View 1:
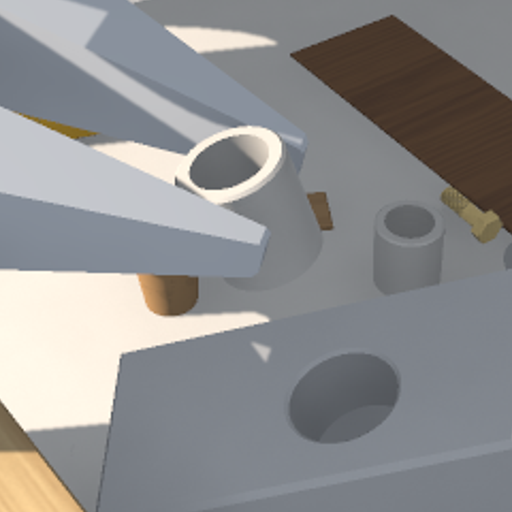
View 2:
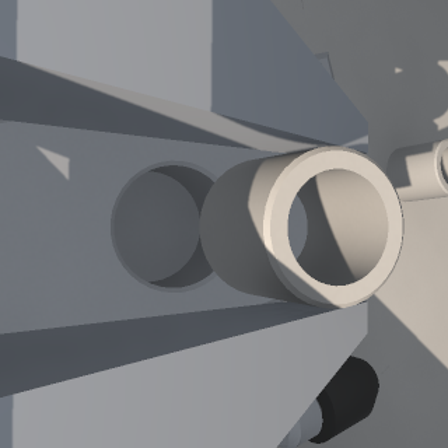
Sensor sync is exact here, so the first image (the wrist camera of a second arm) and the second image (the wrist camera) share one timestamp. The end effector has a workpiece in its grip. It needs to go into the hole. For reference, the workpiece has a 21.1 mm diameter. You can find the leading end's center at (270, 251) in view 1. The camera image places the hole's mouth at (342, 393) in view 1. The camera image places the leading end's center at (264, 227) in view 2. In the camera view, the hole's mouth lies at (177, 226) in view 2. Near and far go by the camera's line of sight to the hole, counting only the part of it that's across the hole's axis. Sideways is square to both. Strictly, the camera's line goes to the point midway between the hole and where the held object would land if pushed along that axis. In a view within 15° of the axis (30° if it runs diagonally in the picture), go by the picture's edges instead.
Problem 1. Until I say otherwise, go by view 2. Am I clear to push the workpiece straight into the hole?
Yes. It's lined up and straight, so slide it straight in.
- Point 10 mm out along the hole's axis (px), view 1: (328, 365)
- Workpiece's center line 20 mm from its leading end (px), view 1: (234, 173)
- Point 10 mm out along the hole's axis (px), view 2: (193, 226)
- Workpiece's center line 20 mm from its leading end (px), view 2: (328, 227)
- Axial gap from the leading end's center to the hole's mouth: 45 mm
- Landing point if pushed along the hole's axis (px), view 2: (171, 226)
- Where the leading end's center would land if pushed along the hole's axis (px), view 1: (337, 394)
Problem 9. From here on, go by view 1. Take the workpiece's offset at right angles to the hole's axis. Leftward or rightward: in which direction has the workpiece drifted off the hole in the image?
Leftward
